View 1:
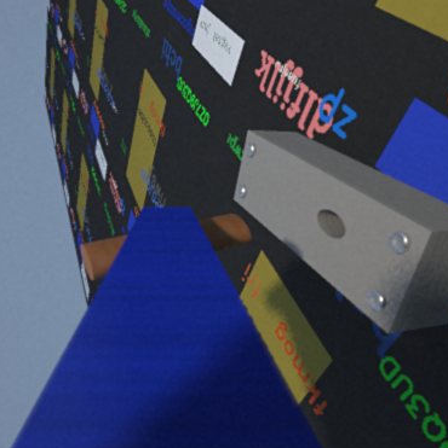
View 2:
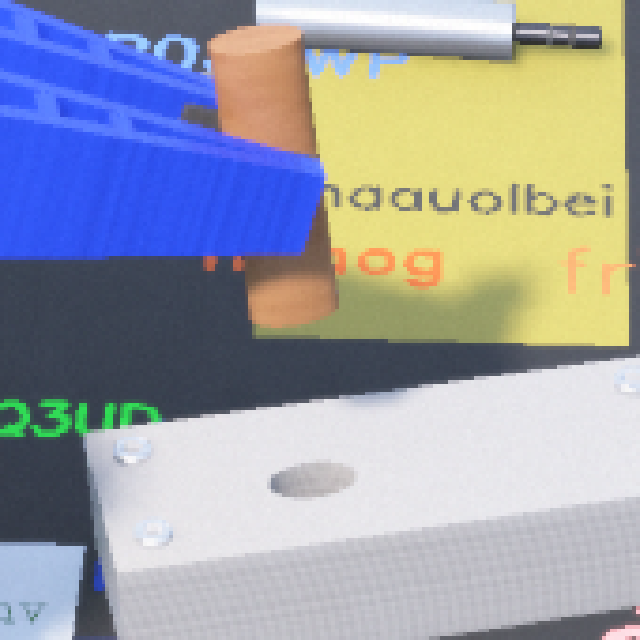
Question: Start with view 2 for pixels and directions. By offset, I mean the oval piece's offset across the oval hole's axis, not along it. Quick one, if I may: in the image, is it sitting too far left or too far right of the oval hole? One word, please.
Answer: left

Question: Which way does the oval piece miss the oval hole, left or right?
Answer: left

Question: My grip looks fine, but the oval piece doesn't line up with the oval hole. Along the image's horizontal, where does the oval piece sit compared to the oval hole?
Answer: To the left of it.

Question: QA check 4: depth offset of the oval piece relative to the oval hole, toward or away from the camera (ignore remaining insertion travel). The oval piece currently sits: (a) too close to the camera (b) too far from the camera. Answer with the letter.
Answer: a

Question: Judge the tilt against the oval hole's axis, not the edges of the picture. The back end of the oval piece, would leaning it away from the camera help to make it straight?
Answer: No

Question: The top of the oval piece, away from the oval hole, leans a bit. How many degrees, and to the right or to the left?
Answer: 5° to the left

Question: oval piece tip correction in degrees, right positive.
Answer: -5
